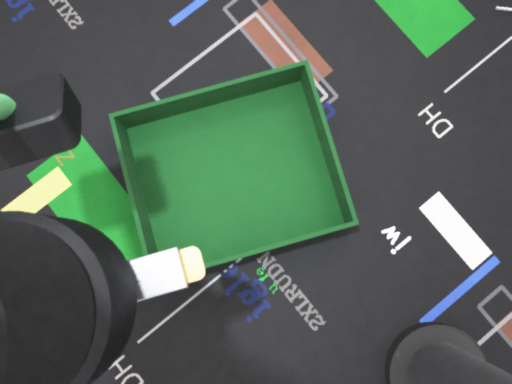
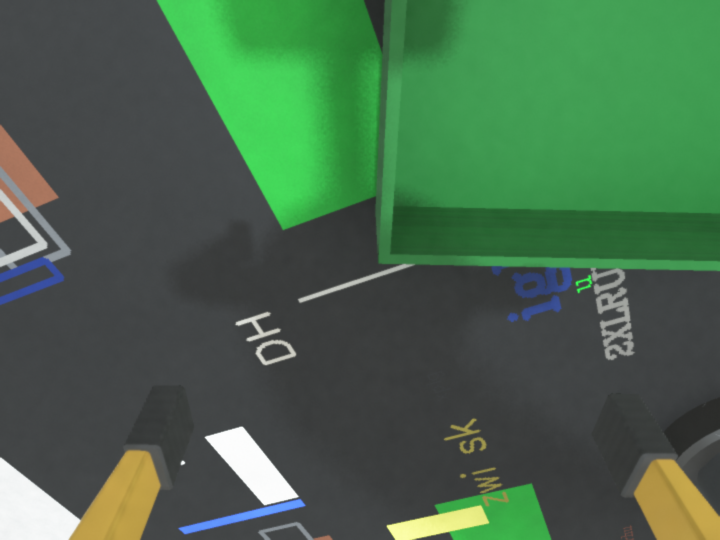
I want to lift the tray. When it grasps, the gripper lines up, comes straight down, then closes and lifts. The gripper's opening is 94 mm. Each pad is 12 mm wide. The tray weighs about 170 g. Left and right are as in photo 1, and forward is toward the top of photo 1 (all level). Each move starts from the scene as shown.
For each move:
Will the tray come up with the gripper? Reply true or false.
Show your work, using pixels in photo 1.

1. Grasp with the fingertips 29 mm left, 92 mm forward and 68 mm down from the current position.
Open fingertips: (67, 185) and (172, 156)
Their height above the table: 46 mm
Way in: clear.
Between the pads: nothing. They close 3 mm short of it.
Answer: false

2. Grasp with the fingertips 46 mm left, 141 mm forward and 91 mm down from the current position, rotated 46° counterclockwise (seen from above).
Open fingertips: (85, 167) and (137, 81)
Their height above the table: 23 mm
Way in: clear.
The fingers overlap it by 20 mm from their tips.
They meet a corner or a slope.
That's too steep for friction to hold.
Answer: false
